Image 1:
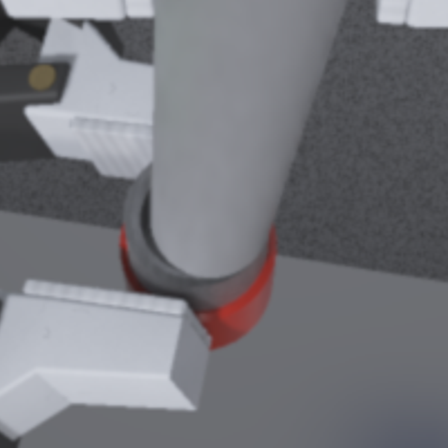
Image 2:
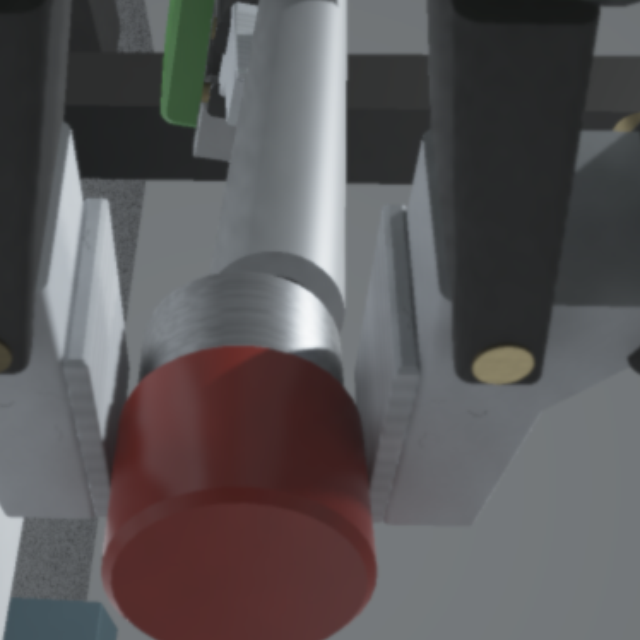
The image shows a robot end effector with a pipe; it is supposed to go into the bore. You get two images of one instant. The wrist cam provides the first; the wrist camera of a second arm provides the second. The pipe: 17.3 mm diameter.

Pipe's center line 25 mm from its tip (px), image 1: [219, 167]
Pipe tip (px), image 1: [210, 218]
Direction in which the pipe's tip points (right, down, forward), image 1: [-0.08, 0.42, 0.91]
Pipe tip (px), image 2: [274, 312]
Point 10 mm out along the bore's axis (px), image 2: [241, 299]
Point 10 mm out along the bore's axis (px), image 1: [196, 191]
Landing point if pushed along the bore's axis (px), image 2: [275, 374]
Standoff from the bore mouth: 11.4 mm
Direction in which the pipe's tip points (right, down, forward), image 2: [-0.08, 0.69, -0.72]

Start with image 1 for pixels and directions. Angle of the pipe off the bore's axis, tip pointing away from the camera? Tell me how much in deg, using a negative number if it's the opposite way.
+5

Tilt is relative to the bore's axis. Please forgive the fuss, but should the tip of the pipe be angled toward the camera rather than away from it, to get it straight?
Yes
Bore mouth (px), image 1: [197, 214]
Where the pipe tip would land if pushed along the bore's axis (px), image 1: [211, 243]

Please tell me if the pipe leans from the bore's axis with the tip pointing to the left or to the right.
Left

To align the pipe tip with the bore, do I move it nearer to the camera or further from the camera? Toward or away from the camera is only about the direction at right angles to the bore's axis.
Further

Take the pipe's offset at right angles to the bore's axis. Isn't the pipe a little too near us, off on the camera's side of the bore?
Yes
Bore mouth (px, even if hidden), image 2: [241, 353]

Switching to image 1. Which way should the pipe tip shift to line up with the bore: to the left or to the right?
Left
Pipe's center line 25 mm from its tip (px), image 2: [283, 212]
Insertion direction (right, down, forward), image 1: [-0.03, 0.49, 0.87]

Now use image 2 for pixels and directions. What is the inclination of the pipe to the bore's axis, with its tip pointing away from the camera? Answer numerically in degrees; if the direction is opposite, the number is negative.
-4

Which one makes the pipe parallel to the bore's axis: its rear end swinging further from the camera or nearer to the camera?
Nearer
